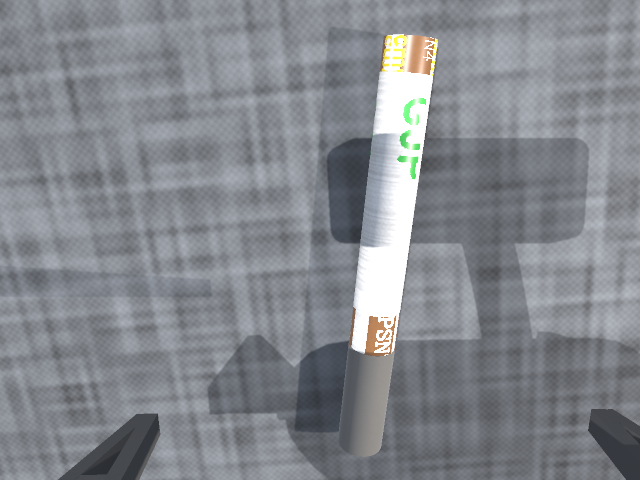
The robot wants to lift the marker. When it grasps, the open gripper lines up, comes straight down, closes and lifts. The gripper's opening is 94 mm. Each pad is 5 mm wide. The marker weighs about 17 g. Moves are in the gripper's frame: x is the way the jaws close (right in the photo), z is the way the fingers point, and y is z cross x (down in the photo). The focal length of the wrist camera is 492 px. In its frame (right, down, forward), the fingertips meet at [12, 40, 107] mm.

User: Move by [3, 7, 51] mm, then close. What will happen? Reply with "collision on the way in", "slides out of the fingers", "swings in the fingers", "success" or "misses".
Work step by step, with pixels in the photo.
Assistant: Open fingertips: [222, 342] and [515, 338]
Their height above the table: 20 mm
Way in: clear.
Between the pads: nothing. They close 4 mm short of it.
Answer: misses

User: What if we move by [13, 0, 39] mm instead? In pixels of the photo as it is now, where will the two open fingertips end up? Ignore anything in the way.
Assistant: [244, 340] and [564, 336]
